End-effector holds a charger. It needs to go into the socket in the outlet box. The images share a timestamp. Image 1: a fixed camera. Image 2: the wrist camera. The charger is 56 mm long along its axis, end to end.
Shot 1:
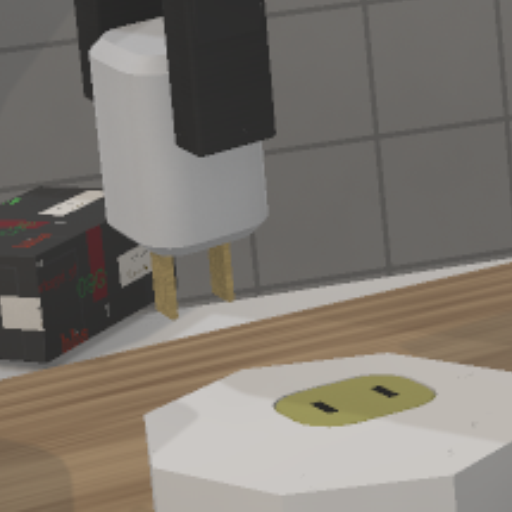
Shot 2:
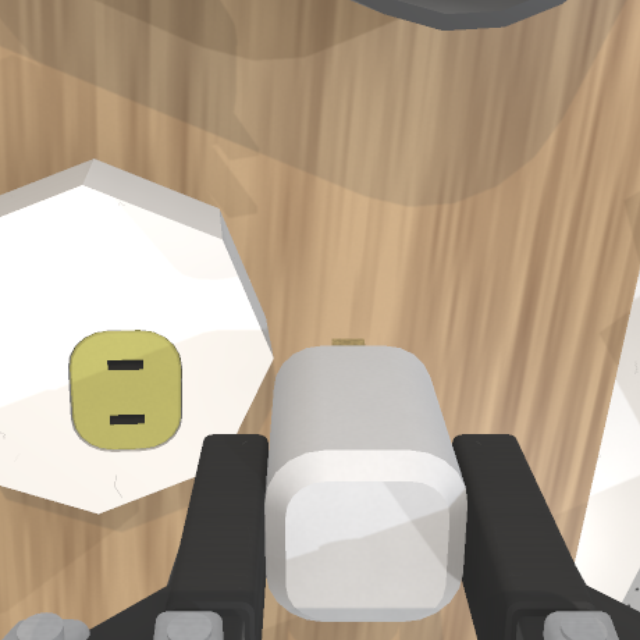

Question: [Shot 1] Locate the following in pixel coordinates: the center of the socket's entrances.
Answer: (354, 399)
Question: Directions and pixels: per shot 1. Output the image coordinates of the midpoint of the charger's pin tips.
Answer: (195, 306)
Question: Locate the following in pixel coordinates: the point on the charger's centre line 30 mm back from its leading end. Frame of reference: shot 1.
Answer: (181, 163)
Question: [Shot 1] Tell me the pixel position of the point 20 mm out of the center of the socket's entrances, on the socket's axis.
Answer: (344, 292)
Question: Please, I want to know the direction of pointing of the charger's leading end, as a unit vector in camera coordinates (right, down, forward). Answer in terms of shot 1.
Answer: [0.10, 0.96, 0.26]
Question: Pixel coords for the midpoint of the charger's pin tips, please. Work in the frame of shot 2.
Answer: (347, 371)
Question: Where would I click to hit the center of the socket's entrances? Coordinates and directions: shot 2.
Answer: (126, 392)
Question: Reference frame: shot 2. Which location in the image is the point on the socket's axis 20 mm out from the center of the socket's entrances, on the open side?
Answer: (118, 447)
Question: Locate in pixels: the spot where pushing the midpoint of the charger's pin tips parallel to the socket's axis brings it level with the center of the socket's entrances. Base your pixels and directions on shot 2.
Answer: (339, 348)
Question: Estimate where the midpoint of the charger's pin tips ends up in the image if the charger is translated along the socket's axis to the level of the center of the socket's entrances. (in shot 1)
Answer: (200, 355)
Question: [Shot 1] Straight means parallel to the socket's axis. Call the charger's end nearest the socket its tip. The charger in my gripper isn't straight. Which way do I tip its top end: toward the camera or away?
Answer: Away from the camera.
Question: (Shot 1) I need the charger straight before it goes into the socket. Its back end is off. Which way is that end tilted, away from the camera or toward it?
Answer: Toward the camera.
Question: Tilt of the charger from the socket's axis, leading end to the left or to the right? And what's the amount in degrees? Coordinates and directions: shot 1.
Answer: left, 0.6 degrees
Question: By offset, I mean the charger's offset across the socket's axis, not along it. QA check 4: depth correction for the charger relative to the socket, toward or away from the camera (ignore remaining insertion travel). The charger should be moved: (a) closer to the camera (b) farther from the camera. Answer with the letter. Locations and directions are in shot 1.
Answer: a
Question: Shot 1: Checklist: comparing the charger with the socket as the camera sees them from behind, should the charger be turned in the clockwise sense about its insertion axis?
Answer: Yes
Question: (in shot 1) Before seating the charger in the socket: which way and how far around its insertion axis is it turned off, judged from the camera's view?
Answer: counterclockwise 2.3°
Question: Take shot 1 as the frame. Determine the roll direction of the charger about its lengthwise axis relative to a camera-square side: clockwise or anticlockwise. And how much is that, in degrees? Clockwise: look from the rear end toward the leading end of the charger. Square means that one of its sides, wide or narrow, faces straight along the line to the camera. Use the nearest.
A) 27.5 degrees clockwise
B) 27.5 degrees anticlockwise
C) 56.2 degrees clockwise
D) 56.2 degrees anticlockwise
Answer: B
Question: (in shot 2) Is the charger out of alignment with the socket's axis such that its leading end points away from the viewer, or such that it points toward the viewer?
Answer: away
